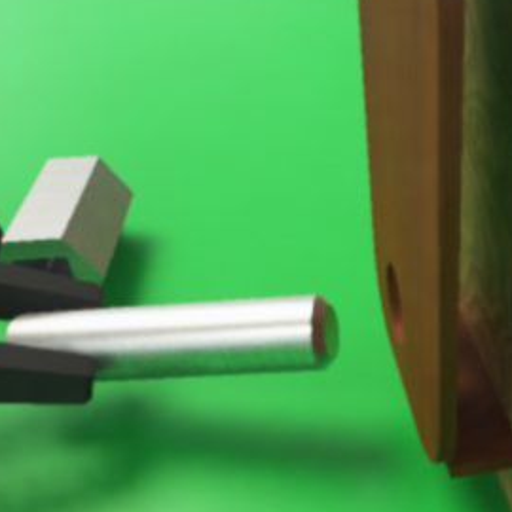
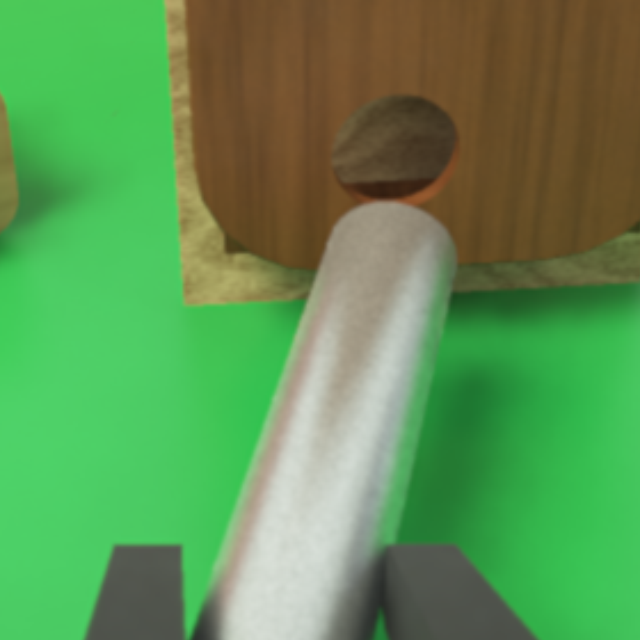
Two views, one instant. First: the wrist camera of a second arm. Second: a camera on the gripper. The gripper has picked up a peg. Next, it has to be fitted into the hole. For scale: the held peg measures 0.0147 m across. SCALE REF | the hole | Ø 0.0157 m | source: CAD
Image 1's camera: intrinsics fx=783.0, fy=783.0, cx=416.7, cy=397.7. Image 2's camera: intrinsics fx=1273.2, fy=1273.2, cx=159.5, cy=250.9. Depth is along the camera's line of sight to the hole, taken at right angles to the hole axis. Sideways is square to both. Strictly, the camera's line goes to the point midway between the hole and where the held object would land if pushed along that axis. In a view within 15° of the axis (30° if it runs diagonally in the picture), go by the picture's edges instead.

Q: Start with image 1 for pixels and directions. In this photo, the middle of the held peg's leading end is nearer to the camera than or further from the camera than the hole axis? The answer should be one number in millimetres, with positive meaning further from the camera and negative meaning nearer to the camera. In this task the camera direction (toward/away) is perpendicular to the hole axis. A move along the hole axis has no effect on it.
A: +4.9

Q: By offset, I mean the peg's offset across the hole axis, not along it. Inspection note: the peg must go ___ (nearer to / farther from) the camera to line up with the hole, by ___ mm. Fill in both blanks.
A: Nearer to, 4.9 mm

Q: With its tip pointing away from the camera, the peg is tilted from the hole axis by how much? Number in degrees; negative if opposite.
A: -19

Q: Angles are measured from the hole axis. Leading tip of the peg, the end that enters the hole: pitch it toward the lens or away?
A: Away

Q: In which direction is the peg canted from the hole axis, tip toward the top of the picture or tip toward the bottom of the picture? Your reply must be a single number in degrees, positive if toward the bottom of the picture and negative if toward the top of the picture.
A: +4

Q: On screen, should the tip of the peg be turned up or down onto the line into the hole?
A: up
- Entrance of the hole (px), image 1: (394, 304)
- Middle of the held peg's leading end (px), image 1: (331, 332)
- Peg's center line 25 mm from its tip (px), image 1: (210, 339)
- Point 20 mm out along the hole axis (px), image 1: (288, 318)
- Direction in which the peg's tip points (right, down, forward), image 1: [0.98, -0.04, -0.18]
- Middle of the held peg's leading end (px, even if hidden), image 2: (395, 244)
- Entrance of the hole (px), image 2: (395, 153)
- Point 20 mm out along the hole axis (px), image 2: (424, 232)
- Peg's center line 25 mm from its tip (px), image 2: (353, 389)
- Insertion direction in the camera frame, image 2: [0.00, -0.50, 0.87]
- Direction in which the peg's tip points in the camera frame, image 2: [0.31, -0.60, 0.74]
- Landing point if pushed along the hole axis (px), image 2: (379, 196)
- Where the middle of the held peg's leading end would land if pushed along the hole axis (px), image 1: (394, 323)

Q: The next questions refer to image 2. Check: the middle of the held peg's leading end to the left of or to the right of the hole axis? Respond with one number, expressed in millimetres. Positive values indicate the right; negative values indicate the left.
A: -3.5

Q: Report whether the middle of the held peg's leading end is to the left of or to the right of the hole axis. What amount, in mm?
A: Left, 3.5 mm

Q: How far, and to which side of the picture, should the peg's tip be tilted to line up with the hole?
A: 20° to the left

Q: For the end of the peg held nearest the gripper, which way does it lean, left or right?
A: left
